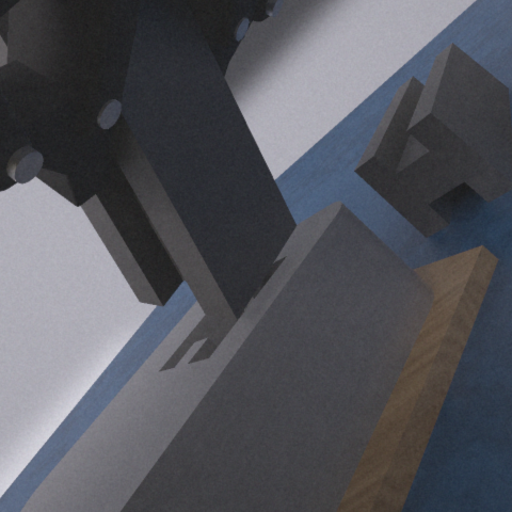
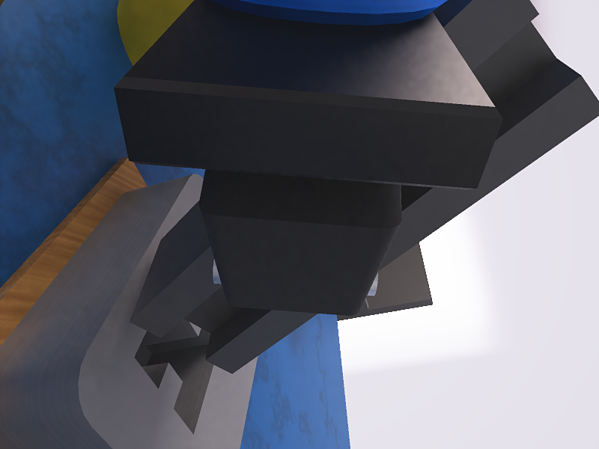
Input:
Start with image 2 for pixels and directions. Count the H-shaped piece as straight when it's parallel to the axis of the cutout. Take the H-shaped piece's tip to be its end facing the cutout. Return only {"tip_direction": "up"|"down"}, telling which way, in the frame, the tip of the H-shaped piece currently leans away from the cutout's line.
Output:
{"tip_direction": "down"}
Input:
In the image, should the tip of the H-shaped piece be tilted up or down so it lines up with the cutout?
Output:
up
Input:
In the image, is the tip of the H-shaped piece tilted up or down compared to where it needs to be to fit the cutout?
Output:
down
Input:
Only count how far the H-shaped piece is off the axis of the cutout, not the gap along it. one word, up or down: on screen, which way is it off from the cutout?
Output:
up
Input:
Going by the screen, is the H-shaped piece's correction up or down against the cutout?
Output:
The correction is down on the screen.
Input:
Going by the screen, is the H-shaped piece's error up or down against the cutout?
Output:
The error is up on the screen.
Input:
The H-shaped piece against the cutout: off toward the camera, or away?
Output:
toward the camera
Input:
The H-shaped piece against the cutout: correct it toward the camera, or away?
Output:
away
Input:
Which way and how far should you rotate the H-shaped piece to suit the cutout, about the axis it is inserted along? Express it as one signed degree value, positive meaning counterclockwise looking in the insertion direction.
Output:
-5°
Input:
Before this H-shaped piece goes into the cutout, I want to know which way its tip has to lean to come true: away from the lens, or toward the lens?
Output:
Toward the lens
